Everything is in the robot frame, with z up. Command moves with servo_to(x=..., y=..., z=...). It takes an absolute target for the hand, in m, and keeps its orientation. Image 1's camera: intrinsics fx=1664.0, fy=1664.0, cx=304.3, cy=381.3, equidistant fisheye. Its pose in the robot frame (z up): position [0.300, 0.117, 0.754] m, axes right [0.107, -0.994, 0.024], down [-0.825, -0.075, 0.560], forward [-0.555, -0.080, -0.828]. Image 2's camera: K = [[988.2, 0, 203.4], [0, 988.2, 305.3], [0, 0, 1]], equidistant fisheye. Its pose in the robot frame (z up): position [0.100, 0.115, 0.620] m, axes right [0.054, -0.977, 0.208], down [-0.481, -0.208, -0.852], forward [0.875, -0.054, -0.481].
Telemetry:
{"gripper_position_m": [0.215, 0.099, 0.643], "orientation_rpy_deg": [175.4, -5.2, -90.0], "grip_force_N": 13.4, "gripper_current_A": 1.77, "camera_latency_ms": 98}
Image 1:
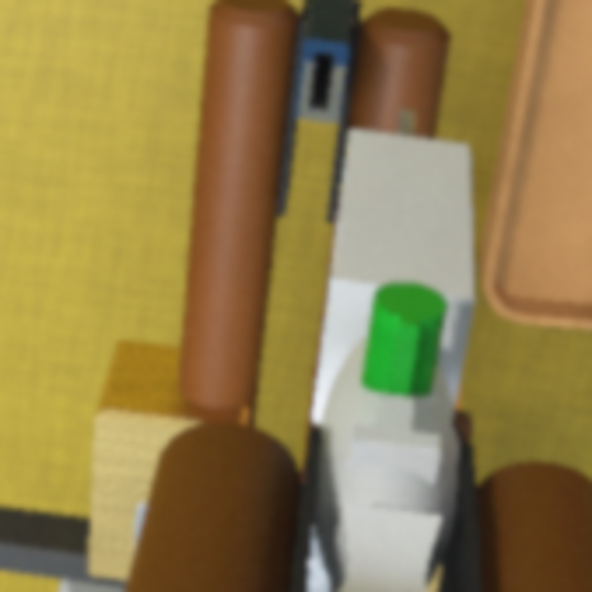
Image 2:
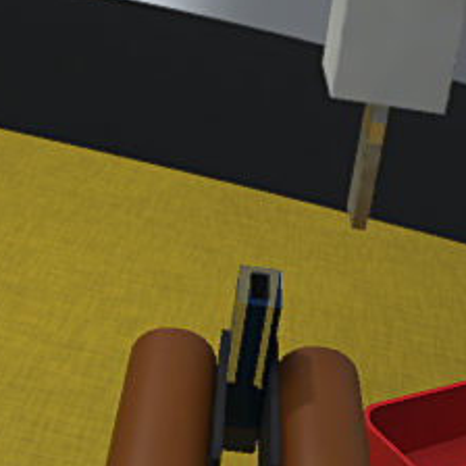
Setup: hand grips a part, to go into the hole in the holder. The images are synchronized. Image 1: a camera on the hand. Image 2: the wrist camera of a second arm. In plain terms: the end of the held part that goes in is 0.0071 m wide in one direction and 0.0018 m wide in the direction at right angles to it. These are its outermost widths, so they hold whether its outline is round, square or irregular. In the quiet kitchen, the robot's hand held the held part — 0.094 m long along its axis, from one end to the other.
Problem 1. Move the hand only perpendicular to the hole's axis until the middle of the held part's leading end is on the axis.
servo_to(x=0.216, y=0.110, z=0.642)
